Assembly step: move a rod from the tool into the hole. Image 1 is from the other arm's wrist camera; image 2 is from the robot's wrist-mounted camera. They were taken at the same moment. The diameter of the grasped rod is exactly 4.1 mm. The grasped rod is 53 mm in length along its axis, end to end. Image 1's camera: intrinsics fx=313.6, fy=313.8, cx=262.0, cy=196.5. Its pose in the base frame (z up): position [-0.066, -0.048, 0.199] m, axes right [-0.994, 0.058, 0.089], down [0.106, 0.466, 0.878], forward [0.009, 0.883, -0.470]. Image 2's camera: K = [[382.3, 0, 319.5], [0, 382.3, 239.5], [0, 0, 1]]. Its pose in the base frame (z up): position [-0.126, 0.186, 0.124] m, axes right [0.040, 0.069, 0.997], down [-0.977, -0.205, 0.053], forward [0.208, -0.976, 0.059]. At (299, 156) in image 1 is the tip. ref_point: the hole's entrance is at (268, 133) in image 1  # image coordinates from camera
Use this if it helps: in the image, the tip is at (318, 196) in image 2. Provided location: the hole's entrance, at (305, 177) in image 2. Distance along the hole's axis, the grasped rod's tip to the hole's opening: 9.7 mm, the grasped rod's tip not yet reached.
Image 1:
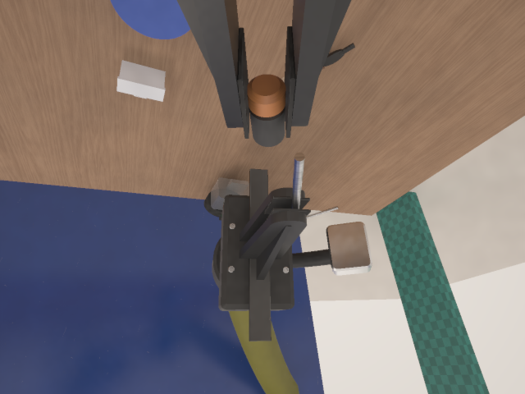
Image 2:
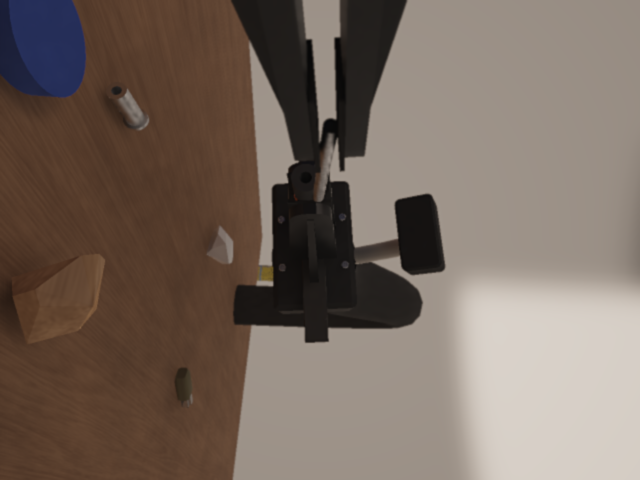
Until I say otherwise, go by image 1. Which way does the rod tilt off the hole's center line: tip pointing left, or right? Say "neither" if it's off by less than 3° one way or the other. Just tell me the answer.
neither

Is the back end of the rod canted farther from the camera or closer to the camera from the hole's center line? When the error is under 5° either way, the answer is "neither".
neither

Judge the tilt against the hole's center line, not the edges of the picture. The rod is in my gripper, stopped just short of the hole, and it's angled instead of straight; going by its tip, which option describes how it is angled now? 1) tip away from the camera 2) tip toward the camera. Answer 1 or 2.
1

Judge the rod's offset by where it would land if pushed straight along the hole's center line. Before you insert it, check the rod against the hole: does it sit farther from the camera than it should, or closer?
Closer
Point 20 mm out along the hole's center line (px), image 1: (270, 161)
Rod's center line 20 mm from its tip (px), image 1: (297, 182)
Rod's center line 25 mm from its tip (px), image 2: (322, 170)
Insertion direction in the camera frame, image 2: [0.00, 0.21, 0.98]
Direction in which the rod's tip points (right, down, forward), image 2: [-0.06, 0.21, 0.98]
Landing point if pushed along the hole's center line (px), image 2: (318, 204)
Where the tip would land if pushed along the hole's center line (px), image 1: (301, 142)
